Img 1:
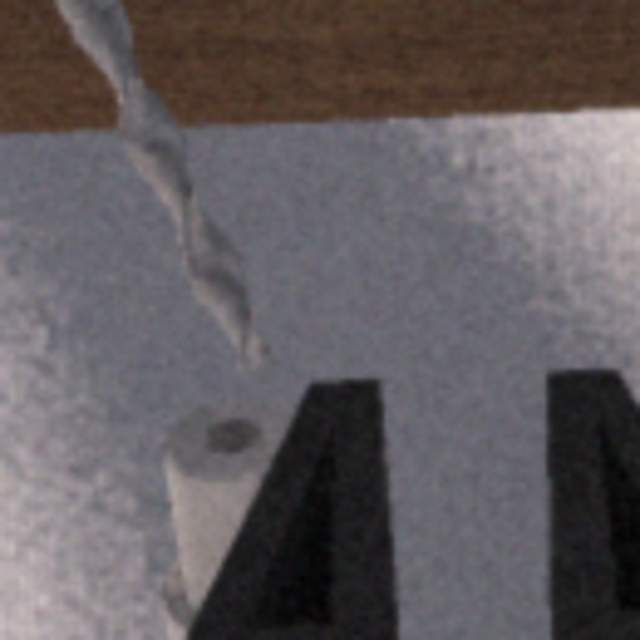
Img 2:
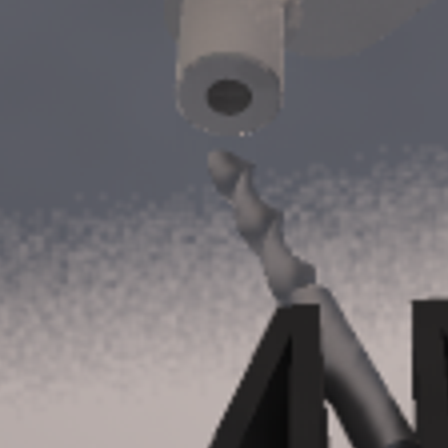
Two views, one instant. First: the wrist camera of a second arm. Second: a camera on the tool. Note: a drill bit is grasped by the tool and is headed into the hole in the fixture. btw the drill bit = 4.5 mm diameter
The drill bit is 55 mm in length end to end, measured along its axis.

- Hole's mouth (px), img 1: (231, 436)
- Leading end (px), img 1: (254, 359)
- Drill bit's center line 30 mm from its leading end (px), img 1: (97, 20)
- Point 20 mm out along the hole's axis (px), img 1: (199, 225)
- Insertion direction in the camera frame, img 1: [0.09, 0.87, 0.49]
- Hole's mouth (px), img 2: (228, 97)
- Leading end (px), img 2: (227, 161)
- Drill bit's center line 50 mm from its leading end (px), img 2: (377, 430)
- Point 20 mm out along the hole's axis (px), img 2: (222, 229)
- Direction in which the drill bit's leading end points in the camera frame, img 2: [-0.27, -0.39, 0.88]
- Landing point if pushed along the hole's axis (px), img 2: (229, 118)
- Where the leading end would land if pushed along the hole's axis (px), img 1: (265, 430)
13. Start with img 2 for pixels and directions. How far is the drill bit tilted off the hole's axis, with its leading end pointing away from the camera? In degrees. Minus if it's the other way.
17
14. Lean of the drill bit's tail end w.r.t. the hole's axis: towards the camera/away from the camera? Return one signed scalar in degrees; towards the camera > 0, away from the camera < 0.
17
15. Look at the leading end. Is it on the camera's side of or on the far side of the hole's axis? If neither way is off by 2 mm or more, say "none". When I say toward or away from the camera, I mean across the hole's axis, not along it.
Far side
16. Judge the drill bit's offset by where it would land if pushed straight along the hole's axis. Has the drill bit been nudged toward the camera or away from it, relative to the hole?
Away from it
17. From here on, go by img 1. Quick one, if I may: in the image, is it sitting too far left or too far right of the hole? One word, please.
right
